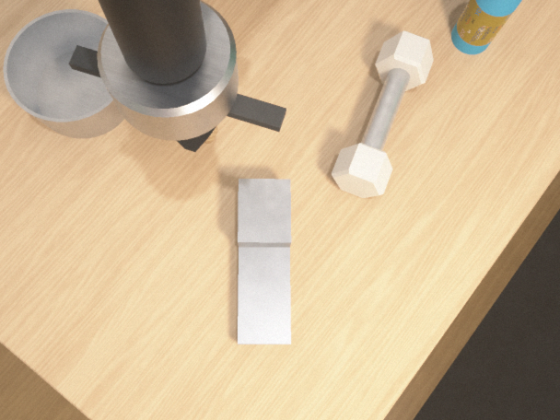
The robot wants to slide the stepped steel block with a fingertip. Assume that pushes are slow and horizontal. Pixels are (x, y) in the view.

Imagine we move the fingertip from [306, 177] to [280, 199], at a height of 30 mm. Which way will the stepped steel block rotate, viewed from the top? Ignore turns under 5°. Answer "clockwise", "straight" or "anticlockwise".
anticlockwise
